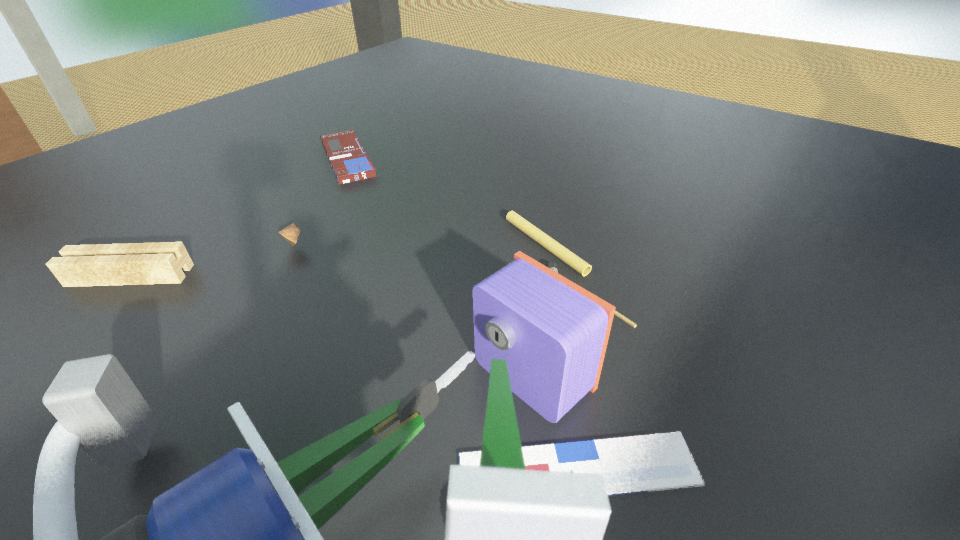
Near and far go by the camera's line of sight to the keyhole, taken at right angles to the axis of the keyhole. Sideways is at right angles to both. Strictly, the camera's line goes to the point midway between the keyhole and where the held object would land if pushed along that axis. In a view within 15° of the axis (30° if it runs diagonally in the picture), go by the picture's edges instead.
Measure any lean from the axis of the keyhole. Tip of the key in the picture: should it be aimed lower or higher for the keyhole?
lower
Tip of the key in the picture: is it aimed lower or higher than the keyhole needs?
higher
